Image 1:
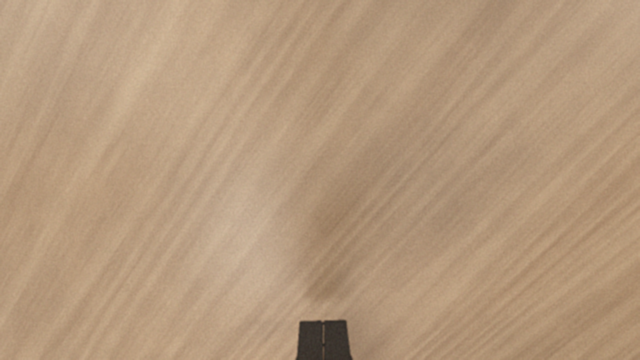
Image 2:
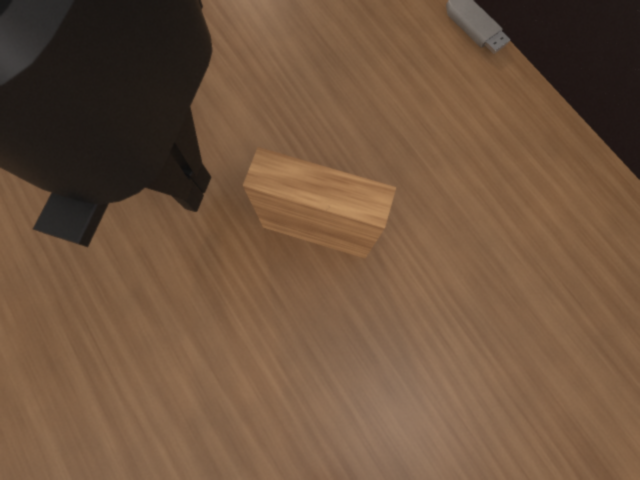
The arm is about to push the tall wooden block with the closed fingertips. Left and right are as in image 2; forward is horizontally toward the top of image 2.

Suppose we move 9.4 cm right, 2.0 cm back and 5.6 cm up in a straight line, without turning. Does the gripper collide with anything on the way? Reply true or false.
true
